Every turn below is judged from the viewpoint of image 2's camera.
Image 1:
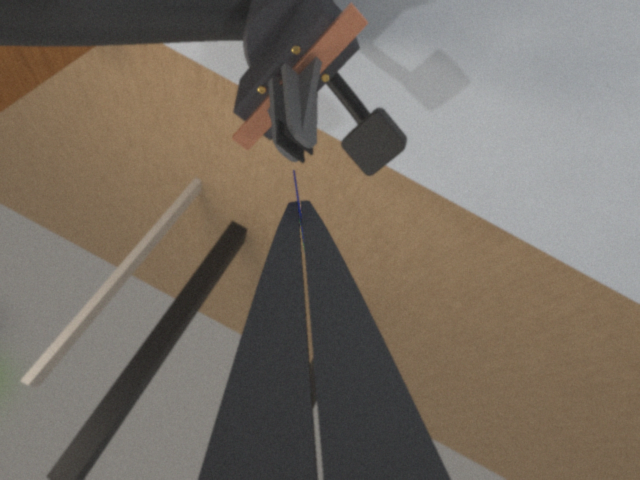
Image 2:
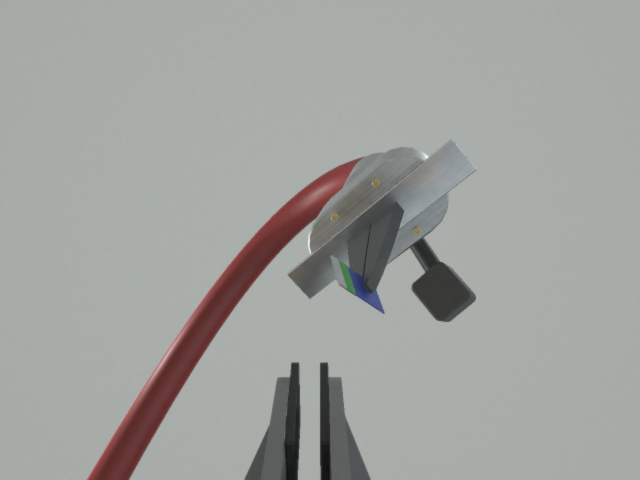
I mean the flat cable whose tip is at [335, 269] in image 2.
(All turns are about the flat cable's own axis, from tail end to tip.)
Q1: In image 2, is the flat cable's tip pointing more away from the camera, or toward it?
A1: Toward
